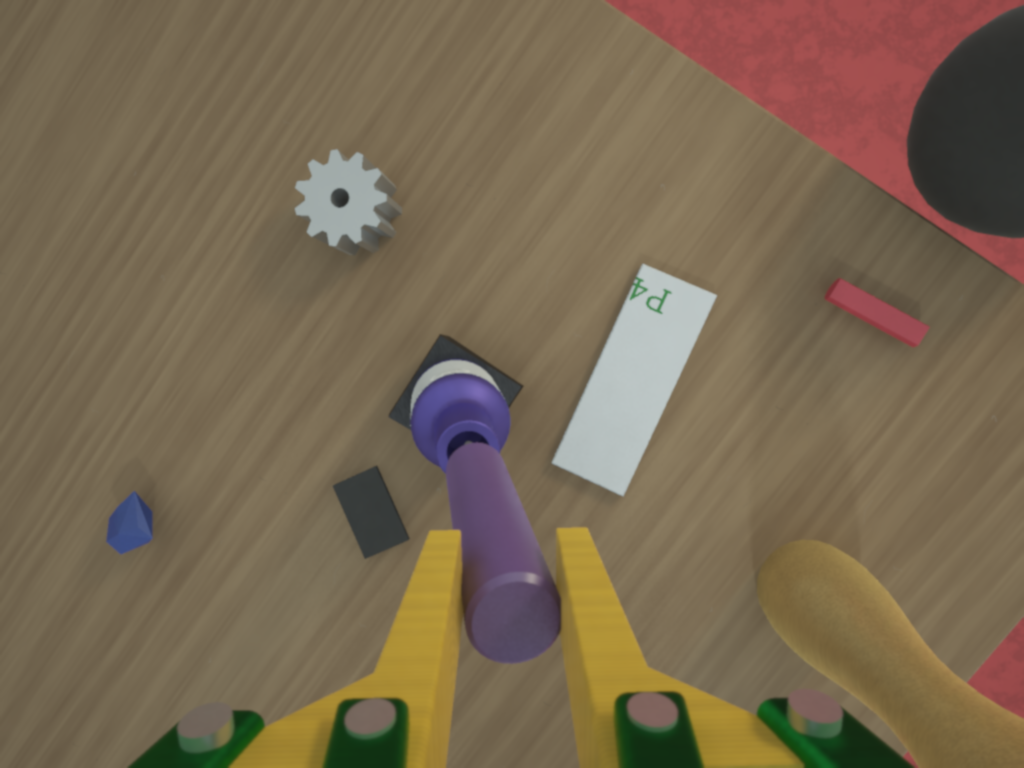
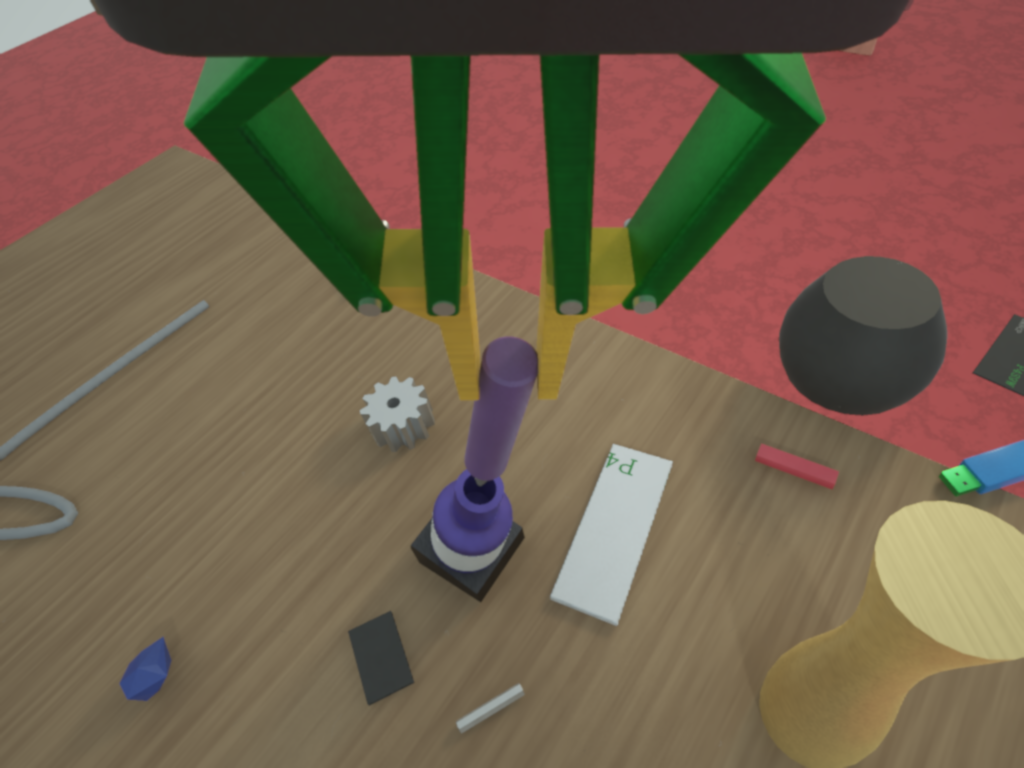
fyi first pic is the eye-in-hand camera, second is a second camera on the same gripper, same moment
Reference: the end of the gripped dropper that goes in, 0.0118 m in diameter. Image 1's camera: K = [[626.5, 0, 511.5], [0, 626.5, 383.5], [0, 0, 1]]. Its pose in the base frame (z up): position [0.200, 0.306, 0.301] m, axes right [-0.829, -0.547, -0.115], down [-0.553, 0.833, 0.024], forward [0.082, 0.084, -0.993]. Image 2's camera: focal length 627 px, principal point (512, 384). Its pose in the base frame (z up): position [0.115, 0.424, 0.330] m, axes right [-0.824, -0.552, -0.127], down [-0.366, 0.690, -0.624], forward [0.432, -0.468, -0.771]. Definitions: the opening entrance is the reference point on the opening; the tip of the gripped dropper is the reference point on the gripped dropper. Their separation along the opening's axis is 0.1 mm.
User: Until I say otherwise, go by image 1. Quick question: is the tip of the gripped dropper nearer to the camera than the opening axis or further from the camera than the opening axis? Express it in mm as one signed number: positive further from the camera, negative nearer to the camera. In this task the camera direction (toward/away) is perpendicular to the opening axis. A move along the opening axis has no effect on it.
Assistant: -2

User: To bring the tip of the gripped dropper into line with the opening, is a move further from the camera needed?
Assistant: yes
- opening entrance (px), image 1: (468, 452)
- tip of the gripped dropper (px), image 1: (468, 445)
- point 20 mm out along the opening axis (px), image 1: (474, 474)
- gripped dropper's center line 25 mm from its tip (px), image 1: (476, 473)
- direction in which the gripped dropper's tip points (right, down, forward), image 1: [-0.14, -0.19, 0.97]
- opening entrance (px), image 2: (479, 488)
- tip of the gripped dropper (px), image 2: (480, 482)
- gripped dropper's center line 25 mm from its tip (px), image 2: (486, 458)
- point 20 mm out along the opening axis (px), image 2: (484, 469)
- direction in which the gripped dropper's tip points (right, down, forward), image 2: [-0.13, 0.48, 0.87]
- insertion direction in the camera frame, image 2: [-0.13, 0.48, 0.87]
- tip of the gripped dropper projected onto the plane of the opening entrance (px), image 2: (480, 483)
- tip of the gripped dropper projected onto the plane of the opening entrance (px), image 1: (468, 444)
